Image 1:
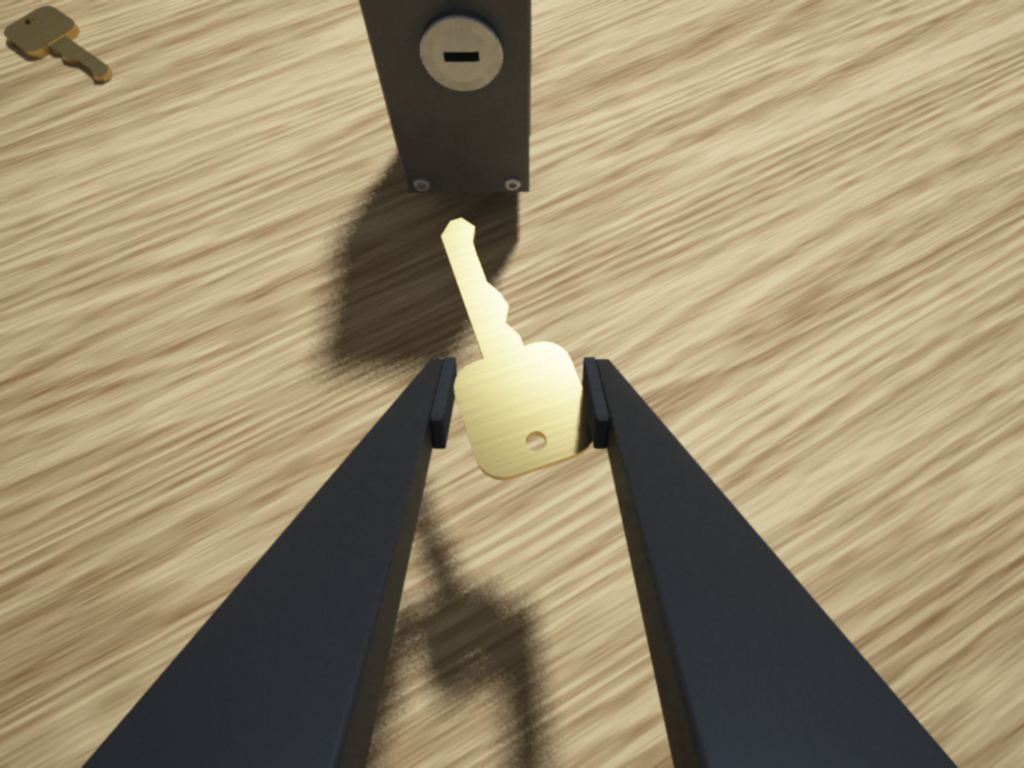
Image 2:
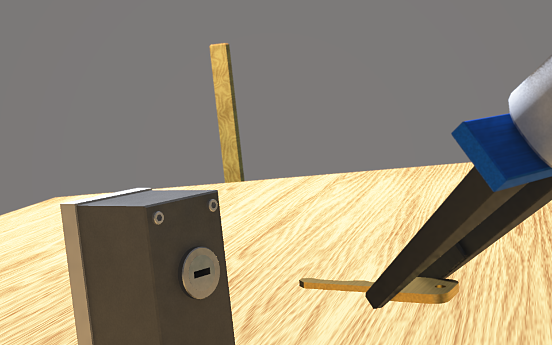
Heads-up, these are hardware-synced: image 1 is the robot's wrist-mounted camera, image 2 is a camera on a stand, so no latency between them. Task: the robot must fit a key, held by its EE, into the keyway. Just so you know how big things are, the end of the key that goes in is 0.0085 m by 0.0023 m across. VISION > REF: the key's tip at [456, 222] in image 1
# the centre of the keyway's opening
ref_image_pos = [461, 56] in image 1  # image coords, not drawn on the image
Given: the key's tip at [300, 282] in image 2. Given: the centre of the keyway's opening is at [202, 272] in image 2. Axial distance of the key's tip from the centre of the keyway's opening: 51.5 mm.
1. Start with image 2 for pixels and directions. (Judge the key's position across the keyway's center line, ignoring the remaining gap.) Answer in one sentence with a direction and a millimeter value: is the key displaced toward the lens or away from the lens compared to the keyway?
It is displaced 1.1 mm away from the lens.
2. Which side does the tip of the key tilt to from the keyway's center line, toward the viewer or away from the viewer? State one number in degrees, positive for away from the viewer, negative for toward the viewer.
-19
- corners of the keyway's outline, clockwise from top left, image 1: [443, 51], [478, 51], [479, 61], [444, 61]
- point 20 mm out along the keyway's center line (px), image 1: [458, 114]
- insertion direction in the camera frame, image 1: [0.00, -0.91, 0.41]
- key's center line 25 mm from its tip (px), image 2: [364, 286]
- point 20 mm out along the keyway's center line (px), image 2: [237, 275]
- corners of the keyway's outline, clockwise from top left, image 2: [193, 271], [209, 267], [210, 273], [194, 278]
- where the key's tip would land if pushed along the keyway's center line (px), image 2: [203, 275]
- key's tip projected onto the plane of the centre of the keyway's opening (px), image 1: [465, 61]
